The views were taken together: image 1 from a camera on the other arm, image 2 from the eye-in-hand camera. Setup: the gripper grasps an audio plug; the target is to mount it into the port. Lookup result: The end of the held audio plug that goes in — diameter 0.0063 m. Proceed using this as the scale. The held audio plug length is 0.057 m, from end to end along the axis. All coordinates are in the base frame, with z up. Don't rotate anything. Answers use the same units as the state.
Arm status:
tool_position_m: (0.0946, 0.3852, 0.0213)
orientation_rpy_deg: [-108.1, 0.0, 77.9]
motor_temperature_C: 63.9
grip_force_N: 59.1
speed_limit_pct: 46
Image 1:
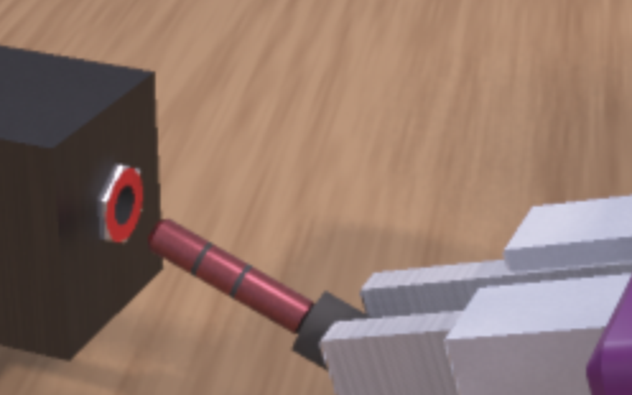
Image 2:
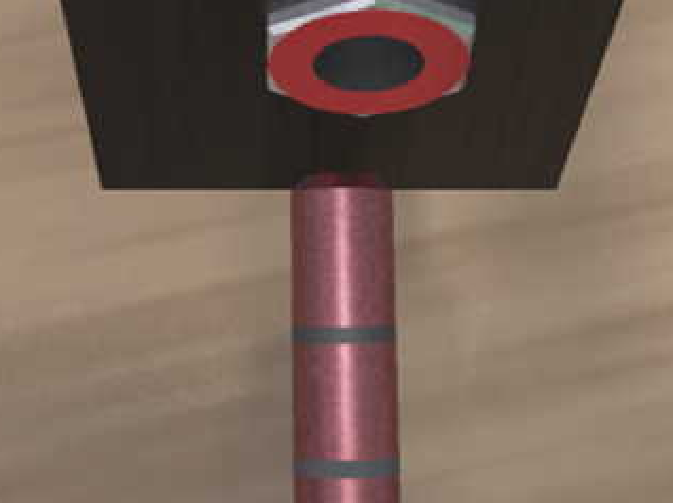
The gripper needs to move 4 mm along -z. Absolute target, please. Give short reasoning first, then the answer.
Now at (0.0946, 0.3852, 0.0213)
Move by (0.0000, 0.0000, -0.0040)
x: 0.0946 + 0.0000 = 0.0946
y: 0.3852 + 0.0000 = 0.3852
z: 0.0213 - 0.0040 = 0.0173
Final answer: (0.0946, 0.3852, 0.0173)
